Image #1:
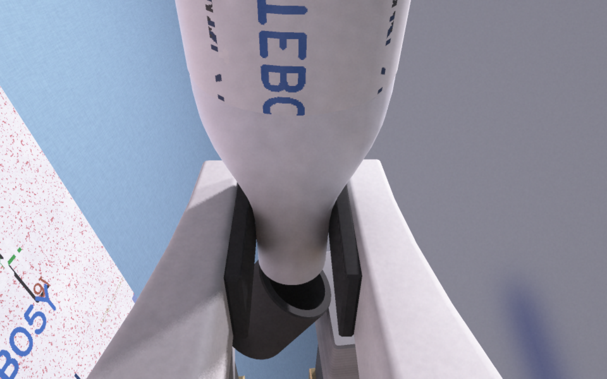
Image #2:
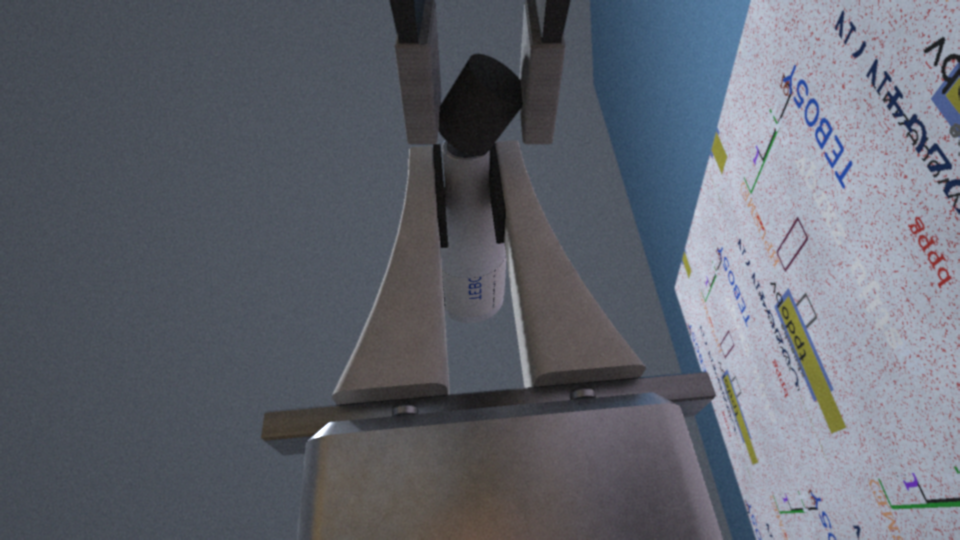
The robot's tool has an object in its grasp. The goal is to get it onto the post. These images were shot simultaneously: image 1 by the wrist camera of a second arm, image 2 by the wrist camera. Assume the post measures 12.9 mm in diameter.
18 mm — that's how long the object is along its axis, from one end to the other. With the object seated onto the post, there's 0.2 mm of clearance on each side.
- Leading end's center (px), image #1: (297, 279)
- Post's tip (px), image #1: (292, 256)
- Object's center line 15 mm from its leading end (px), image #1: (260, 315)
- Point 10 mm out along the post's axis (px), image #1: (292, 285)
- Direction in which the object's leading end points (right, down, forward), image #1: [0.53, -0.65, -0.54]
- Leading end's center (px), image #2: (462, 132)
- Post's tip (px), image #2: (465, 145)
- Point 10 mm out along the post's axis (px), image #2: (465, 113)
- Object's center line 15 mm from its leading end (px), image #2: (492, 87)
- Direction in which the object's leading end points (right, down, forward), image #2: [-0.52, 0.54, 0.66]
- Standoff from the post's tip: 5.3 mm
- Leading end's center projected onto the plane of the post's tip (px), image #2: (462, 149)
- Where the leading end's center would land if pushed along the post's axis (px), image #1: (297, 263)
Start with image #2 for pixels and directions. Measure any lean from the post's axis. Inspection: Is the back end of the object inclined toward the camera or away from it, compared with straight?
The back end is inclined 2° toward the camera.
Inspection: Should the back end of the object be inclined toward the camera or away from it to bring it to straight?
The back end should be inclined 2° away from the camera.
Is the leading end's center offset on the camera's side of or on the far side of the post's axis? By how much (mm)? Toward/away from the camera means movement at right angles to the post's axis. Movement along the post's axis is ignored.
Camera's side, 1.6 mm
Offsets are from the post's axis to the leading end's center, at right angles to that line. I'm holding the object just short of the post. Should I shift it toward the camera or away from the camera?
I should shift it away from the camera.
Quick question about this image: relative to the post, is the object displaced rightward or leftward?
It's displaced leftward.
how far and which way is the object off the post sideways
0.9 mm left
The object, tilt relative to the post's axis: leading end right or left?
Left
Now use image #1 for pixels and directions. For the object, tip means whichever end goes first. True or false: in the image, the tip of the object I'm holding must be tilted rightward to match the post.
False
